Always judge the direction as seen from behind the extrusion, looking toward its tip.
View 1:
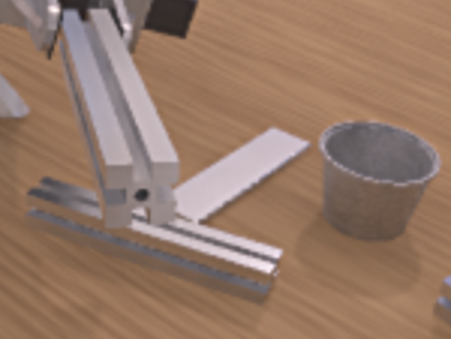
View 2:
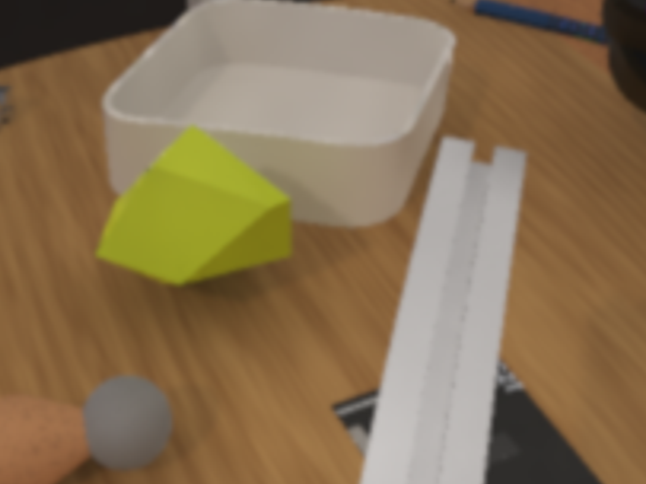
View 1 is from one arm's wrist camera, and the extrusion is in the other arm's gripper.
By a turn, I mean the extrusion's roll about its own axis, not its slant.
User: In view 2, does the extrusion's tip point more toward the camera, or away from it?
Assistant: away
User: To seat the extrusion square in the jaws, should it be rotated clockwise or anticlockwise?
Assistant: anticlockwise
